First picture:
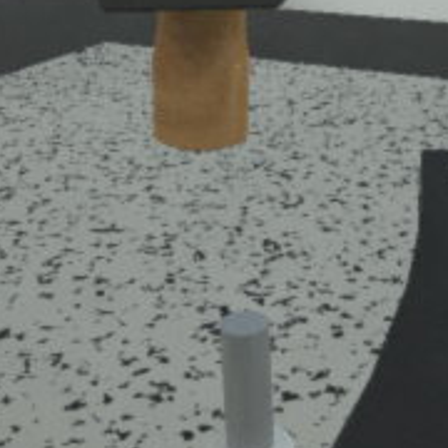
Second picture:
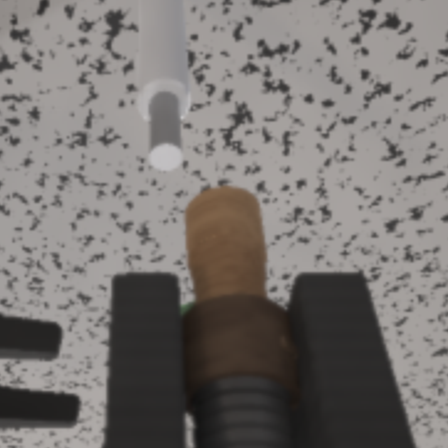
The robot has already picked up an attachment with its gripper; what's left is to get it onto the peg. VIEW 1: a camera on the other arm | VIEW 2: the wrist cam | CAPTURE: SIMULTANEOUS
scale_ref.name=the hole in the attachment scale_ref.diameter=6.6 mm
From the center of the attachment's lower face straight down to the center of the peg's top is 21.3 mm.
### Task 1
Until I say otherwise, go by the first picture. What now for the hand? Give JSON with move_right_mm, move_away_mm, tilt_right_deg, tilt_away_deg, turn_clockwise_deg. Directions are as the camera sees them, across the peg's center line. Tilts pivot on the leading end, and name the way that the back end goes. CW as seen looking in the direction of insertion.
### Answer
{"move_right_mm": 4.0, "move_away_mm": -9.1, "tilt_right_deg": -4, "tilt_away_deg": 1, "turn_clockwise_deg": 0}
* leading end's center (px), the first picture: [200, 135]
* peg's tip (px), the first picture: [244, 322]
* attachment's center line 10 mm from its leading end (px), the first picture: [201, 57]
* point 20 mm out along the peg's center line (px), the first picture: [236, 169]
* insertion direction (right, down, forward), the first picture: [0.02, 0.95, 0.31]
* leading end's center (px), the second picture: [222, 212]
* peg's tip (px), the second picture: [165, 157]
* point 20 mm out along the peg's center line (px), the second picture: [168, 232]
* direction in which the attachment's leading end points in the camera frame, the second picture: [0.05, -0.81, 0.58]
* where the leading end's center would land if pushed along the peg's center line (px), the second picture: [213, 131]
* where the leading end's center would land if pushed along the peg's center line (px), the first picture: [210, 290]
